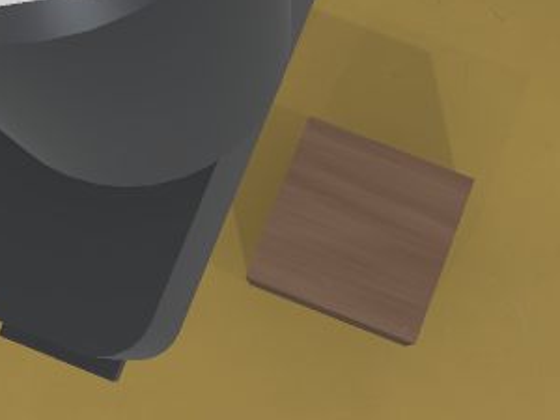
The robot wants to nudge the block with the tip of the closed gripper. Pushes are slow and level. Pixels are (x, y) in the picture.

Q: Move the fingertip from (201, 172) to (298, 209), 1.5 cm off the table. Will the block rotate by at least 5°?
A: No.
